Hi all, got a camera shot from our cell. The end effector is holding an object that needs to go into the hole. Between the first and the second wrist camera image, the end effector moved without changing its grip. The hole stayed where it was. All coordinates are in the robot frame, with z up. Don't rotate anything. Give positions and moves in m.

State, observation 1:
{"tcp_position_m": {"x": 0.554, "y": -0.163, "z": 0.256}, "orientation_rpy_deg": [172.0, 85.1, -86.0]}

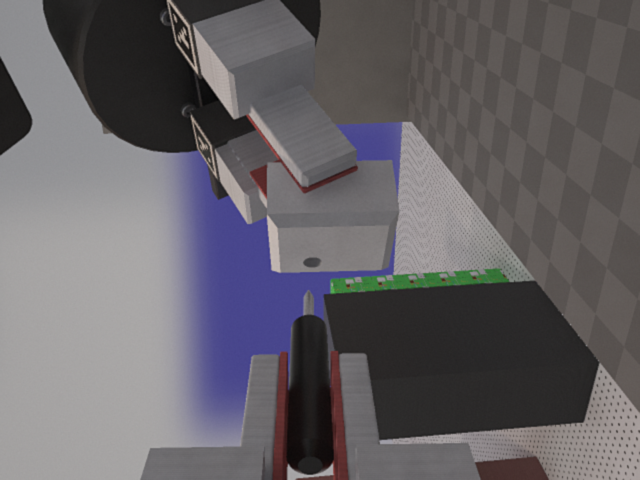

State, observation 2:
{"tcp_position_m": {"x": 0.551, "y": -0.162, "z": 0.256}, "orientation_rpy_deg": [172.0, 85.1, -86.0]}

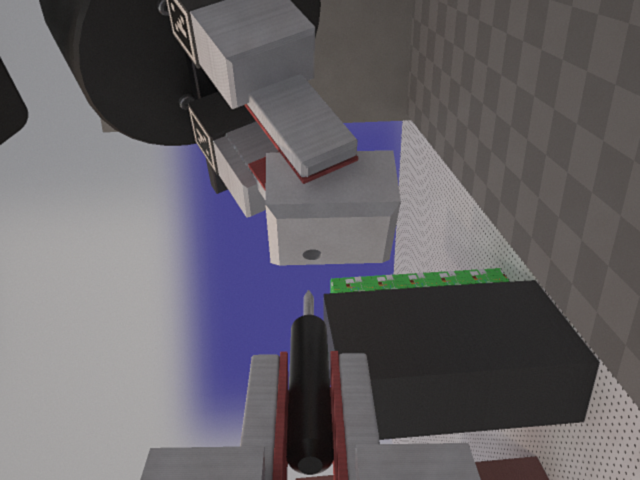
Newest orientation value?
[172.0, 85.1, -86.0]

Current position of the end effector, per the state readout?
{"x": 0.551, "y": -0.162, "z": 0.256}
